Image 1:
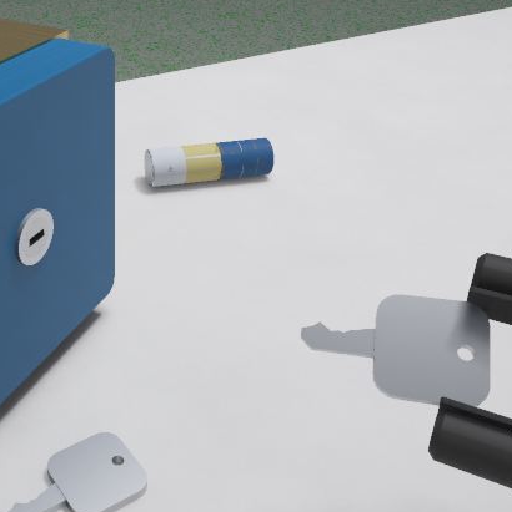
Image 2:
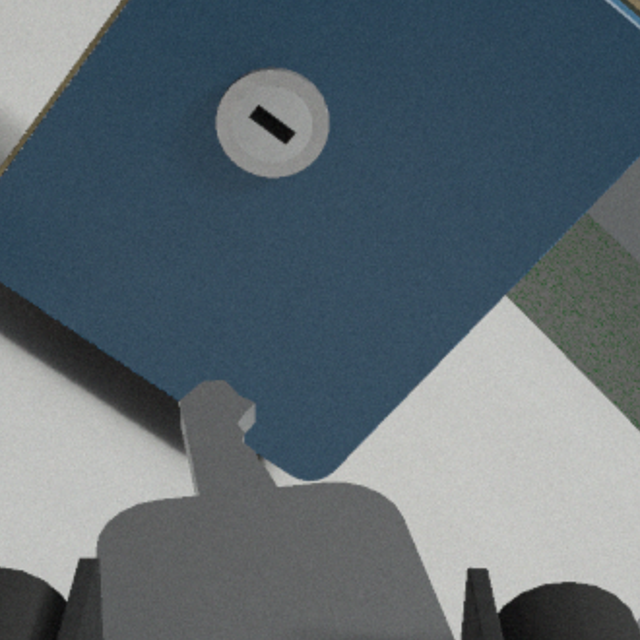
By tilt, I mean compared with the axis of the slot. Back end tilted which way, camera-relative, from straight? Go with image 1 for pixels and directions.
Away from the camera.
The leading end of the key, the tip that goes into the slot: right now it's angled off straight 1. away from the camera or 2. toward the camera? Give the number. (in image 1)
2
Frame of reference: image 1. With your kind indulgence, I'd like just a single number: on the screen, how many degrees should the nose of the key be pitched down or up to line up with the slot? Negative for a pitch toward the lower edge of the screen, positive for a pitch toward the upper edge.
+12.3°
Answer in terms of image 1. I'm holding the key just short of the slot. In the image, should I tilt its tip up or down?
Up
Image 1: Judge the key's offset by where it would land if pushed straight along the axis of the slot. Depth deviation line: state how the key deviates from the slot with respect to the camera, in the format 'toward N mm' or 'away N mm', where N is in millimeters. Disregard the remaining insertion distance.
toward 2.0 mm
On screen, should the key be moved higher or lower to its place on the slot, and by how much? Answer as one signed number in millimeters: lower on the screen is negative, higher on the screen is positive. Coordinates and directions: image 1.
+1.1 mm
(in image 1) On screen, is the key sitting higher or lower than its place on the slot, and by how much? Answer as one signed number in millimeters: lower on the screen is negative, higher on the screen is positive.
-1.1 mm
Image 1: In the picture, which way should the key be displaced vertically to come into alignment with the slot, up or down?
Up
